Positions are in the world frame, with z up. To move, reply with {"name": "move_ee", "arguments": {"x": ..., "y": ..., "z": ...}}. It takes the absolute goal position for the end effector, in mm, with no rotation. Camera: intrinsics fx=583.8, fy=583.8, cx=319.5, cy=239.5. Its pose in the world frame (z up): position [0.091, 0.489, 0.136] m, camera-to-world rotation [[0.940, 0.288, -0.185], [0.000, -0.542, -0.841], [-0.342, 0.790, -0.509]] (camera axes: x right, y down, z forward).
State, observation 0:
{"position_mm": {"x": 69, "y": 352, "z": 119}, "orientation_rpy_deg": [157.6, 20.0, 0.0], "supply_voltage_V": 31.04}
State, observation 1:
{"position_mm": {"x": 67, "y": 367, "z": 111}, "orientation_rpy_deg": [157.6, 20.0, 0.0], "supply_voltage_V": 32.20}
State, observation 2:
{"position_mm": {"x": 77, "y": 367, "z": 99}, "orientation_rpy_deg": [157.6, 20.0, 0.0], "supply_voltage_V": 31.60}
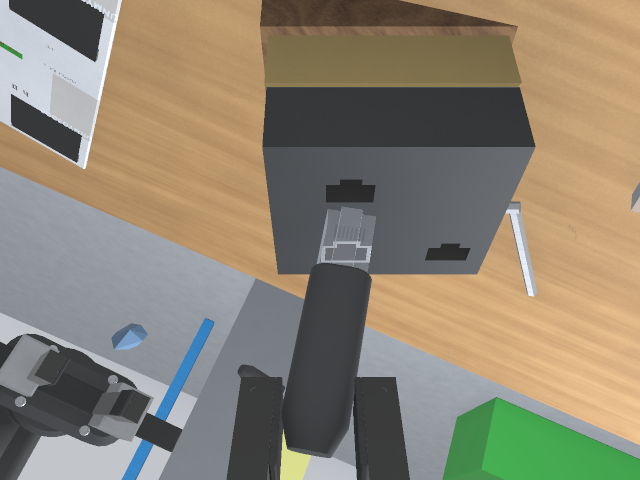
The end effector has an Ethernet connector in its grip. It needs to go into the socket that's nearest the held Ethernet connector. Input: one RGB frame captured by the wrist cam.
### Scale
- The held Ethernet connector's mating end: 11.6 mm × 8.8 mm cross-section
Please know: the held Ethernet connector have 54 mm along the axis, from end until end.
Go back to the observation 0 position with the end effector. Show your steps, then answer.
Now at {"x": 77, "y": 367, "z": 99}
Move by {"x": -8, "y": -15, "z": 20}
x: 77 - 8 = 69
y: 367 - 15 = 352
z: 99 + 20 = 119
=> {"name": "move_ee", "arguments": {"x": 69, "y": 352, "z": 119}}
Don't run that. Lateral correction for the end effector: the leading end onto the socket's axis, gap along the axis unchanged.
{"name": "move_ee", "arguments": {"x": 77, "y": 368, "z": 99}}
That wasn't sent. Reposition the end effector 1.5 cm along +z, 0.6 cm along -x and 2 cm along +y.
{"name": "move_ee", "arguments": {"x": 71, "y": 387, "z": 114}}
